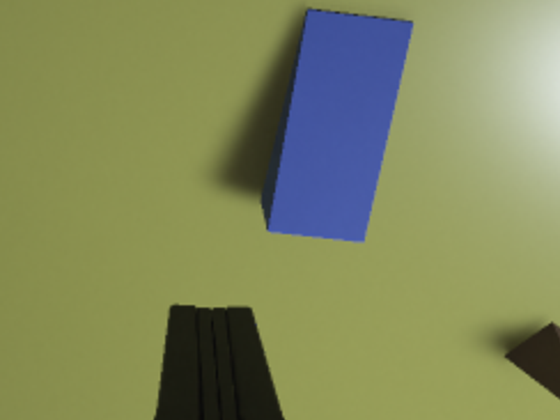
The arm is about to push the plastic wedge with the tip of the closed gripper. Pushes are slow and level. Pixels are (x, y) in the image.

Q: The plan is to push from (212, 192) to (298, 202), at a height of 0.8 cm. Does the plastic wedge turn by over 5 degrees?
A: Yes.
